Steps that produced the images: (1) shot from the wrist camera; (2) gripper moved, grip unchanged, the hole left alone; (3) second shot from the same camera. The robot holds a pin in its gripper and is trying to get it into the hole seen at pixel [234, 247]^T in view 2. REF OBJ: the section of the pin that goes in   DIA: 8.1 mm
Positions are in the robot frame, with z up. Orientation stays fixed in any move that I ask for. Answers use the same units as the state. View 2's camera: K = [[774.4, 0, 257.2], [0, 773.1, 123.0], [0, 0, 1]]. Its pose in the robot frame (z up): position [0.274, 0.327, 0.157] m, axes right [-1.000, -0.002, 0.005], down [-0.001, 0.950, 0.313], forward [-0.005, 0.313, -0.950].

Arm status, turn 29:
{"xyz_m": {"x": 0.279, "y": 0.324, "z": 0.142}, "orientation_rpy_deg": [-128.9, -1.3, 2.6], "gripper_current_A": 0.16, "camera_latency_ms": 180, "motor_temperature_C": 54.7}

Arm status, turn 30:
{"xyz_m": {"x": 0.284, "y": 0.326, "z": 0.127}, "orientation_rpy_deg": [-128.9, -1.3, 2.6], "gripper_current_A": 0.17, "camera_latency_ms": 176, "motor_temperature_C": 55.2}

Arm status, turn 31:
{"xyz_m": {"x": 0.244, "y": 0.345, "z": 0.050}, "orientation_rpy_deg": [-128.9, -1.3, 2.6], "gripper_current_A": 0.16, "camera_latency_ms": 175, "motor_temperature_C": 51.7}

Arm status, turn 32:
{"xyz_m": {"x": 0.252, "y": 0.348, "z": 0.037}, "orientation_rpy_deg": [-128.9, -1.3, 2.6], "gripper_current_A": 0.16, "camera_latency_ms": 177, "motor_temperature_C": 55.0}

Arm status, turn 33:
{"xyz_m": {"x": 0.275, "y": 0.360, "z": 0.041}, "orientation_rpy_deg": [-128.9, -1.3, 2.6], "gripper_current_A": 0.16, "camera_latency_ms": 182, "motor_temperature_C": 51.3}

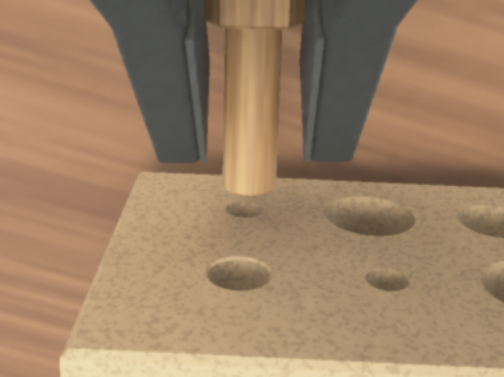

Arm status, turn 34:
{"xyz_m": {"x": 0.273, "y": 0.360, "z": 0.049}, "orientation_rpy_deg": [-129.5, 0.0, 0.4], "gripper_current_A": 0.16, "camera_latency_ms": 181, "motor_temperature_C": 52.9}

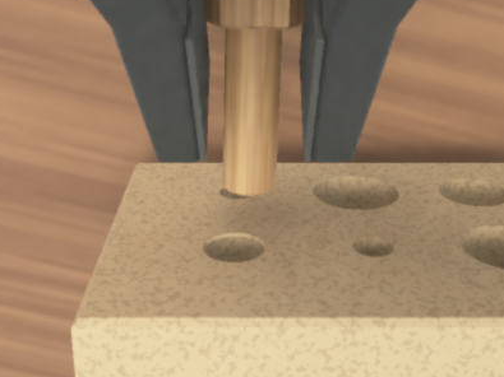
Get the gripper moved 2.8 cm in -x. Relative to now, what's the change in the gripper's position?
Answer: {"x": -0.028, "y": 0.000, "z": 0.000}
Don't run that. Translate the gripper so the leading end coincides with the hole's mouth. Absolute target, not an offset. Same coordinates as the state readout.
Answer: {"x": 0.275, "y": 0.370, "z": 0.050}
